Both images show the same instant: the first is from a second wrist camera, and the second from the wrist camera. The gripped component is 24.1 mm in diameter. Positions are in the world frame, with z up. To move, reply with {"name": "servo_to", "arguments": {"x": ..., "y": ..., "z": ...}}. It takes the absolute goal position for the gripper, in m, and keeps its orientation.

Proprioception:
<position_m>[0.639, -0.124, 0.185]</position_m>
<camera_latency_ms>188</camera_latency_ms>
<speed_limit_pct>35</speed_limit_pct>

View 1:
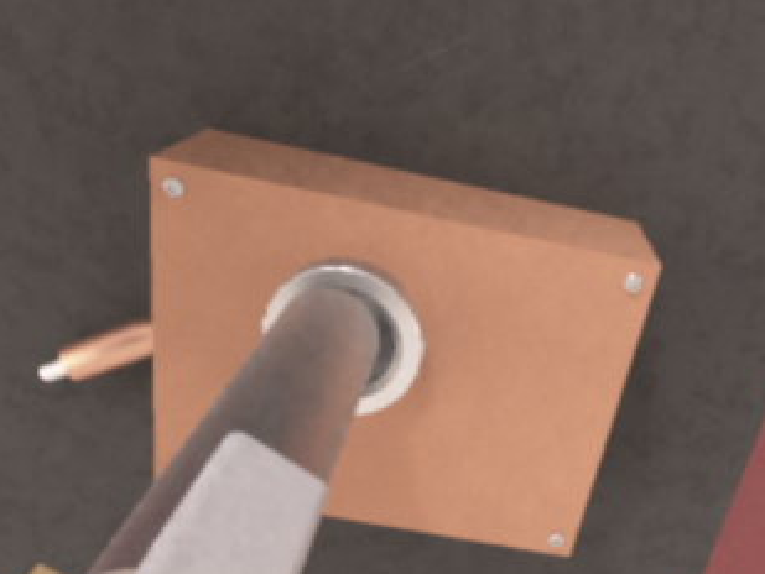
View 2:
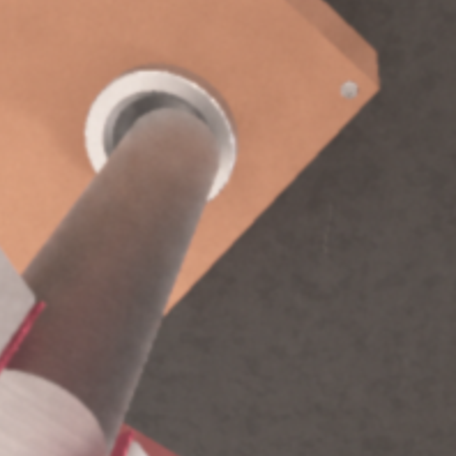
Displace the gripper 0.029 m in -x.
{"name": "servo_to", "arguments": {"x": 0.610, "y": -0.124, "z": 0.185}}
